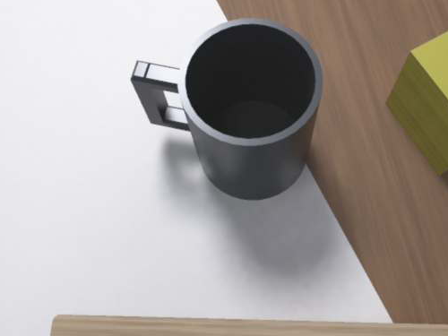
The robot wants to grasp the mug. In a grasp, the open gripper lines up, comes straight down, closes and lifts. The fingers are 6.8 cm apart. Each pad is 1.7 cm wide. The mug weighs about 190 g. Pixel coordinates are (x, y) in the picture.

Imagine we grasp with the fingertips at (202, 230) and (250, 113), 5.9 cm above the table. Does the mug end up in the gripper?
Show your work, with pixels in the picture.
Way in: clear.
The fingers overlap it by 2.8 cm from their tips.
Width at the pads: 0.4 cm
Once gripped, the pads press on it head-on.
Weight: about 190 g
Center of mass: (241, 120), 3.3 cm horizontally from the middle of where it's gripped
The pads can hold that.
Answer: Yes.
